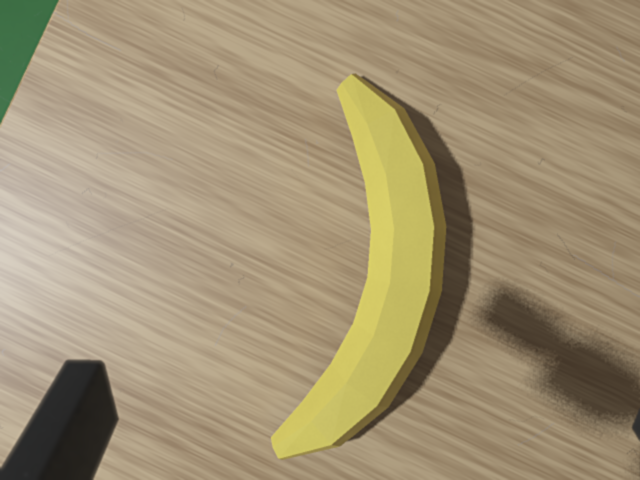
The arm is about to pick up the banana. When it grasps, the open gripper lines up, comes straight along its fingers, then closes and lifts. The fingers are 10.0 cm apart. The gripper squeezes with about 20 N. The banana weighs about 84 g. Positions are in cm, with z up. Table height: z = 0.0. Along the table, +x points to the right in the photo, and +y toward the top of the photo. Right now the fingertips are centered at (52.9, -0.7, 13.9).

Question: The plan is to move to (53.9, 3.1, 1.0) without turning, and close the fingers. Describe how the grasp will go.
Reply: It's held firmly, and lifts cleanly.

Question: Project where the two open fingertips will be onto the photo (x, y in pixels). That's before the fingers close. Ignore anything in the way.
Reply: (254, 215) and (489, 218)

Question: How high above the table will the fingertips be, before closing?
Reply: 1.0 cm
